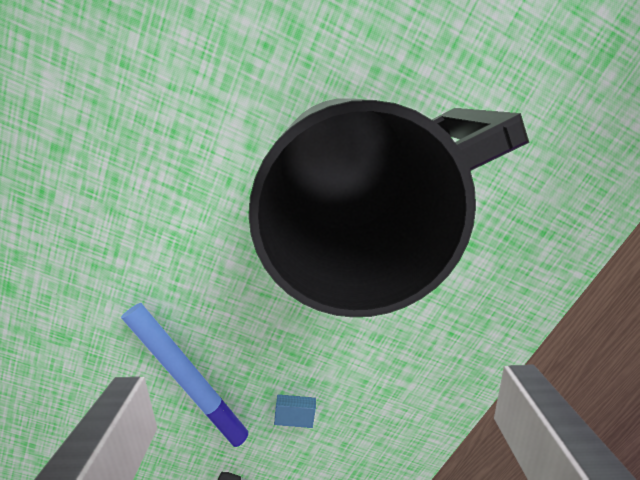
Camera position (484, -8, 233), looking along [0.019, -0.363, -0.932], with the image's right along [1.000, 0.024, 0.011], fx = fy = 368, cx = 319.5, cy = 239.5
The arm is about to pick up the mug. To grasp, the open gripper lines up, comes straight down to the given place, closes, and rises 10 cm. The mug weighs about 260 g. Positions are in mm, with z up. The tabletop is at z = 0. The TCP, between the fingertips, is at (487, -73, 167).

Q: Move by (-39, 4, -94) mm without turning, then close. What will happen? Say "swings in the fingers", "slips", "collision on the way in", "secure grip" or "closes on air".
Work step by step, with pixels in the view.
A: Open fingertips: (149, 238) and (323, 233)
Their height above the table: 72 mm
Way in: clear.
The fingers overlap it by 32 mm from their tips.
Width at the pads: 5 mm
Once gripped, the pads press on it head-on.
Weight: about 260 g
Center of mass: (359, 179), 46 mm horizontally from the middle of where it's gripped
The pads can hold that.
Answer: secure grip

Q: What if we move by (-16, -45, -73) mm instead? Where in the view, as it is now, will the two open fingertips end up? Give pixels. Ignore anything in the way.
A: (195, 356) and (370, 350)

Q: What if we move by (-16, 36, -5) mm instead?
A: (61, 253) and (445, 241)

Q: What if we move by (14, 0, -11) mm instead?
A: (221, 371) and (531, 362)

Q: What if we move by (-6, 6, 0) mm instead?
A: (119, 383) and (475, 372)

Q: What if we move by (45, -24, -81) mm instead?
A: (328, 308) and (503, 303)
